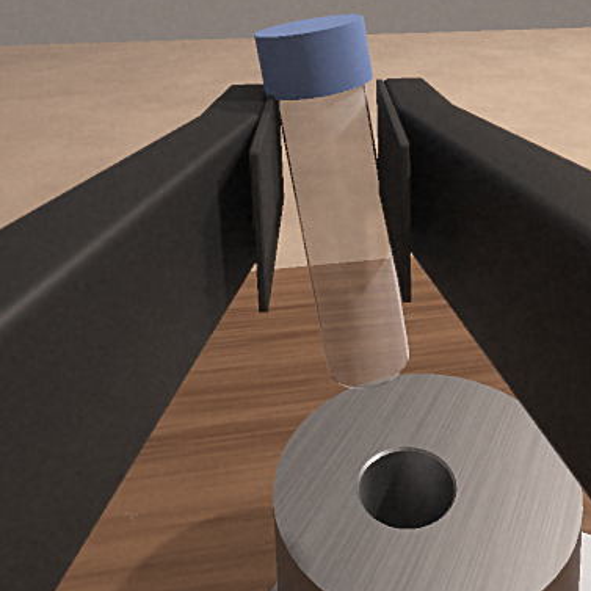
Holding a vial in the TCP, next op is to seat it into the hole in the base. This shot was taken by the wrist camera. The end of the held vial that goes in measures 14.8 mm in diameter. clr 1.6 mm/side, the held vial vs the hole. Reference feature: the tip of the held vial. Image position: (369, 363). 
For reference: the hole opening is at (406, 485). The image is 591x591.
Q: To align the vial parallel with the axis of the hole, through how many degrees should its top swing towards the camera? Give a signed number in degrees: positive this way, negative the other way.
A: 0
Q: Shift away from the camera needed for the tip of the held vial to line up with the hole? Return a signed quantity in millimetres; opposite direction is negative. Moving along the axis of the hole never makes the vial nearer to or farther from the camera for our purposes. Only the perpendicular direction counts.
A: 2.0
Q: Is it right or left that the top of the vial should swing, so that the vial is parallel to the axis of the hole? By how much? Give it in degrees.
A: Right, 8 degrees
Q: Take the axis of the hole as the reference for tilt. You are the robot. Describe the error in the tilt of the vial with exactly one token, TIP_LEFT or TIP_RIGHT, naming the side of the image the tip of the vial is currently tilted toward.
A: TIP_RIGHT
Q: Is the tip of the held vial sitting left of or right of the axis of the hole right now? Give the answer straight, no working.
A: Left
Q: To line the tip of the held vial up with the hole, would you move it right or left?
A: Right
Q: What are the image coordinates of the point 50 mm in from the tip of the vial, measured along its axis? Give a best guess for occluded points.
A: (321, 93)
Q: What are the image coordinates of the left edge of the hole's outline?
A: (358, 486)
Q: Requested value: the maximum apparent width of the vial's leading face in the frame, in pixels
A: 75 px
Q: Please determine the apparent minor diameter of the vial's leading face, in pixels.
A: 46 px
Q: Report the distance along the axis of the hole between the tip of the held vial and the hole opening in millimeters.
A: 27.0 mm
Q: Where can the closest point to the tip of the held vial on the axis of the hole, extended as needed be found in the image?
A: (405, 355)
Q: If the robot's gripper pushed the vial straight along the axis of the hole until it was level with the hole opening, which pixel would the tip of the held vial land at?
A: (371, 494)
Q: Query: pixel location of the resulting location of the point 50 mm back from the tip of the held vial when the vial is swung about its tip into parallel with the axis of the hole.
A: (363, 90)
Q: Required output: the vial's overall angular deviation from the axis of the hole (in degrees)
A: 8 degrees
